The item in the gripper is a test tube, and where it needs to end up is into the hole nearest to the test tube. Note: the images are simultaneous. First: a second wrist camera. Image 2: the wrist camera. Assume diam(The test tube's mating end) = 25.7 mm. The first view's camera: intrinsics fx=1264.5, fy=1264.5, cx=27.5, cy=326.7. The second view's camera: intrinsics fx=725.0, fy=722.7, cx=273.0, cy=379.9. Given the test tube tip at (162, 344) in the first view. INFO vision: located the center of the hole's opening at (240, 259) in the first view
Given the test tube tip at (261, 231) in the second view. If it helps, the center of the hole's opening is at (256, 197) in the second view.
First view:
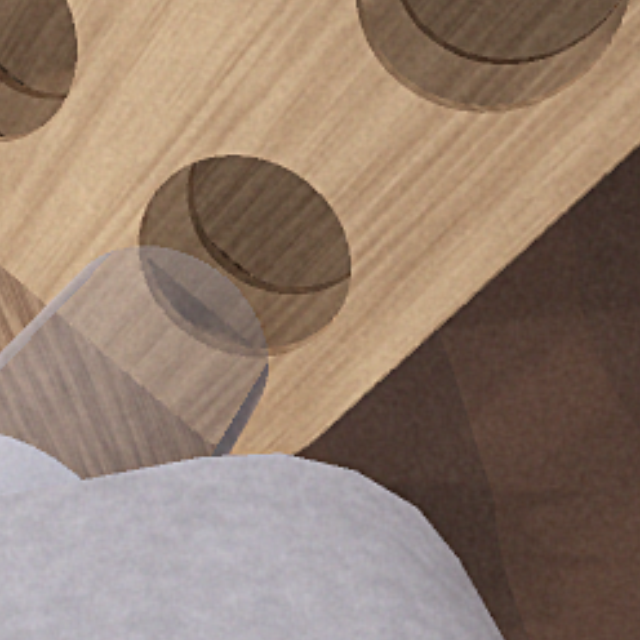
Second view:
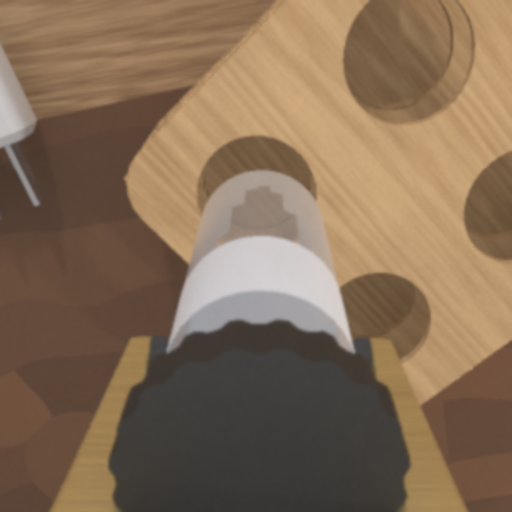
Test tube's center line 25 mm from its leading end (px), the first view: (77, 455)
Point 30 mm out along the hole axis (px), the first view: (165, 361)
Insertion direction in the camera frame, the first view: [0.42, -0.43, 0.79]
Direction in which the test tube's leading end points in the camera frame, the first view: [0.42, -0.43, 0.79]
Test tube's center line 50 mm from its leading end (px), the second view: (261, 336)
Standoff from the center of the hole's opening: 28.3 mm
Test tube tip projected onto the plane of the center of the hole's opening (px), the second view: (262, 194)
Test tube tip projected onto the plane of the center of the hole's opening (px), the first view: (234, 250)
